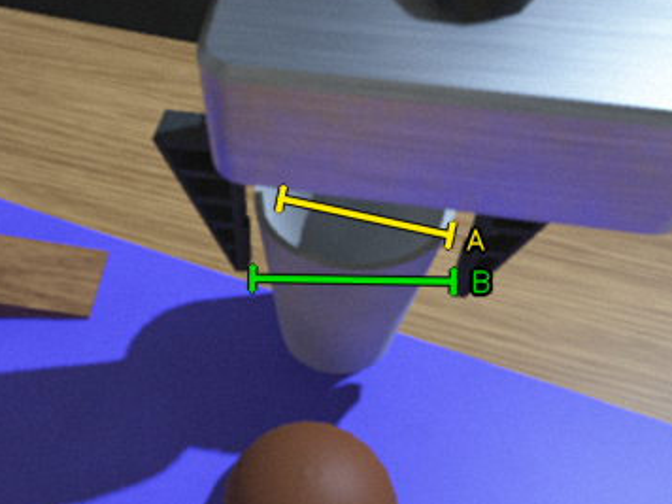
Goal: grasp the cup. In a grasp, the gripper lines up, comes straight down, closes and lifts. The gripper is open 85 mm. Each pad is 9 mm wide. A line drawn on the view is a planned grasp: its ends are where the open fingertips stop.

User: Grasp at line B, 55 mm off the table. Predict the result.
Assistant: It's held firmly, and lifts cleanly.
